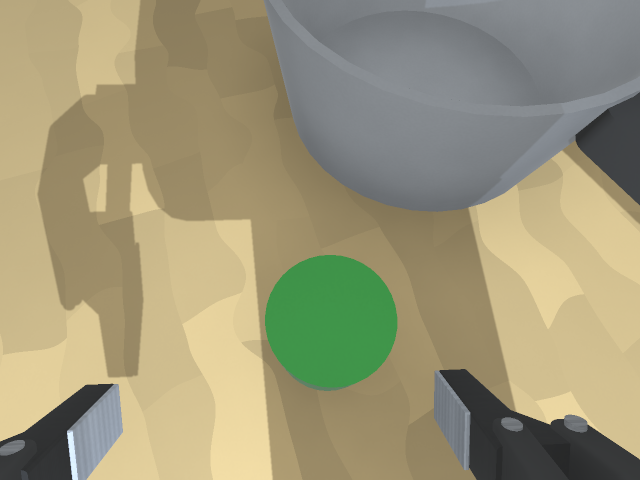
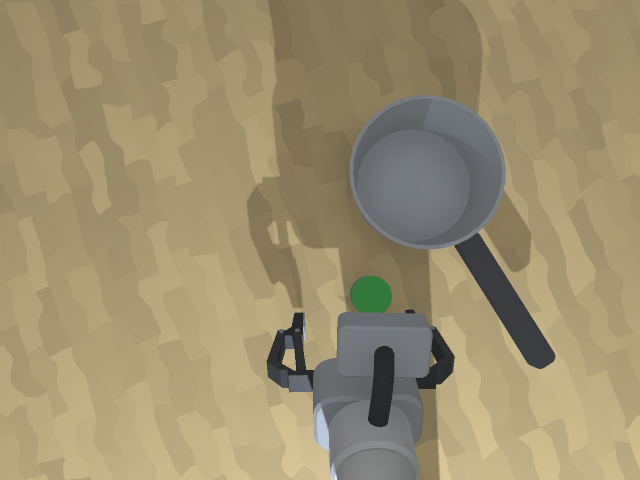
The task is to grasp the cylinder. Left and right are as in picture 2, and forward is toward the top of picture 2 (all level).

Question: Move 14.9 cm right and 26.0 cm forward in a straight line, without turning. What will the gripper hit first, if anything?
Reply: The pan
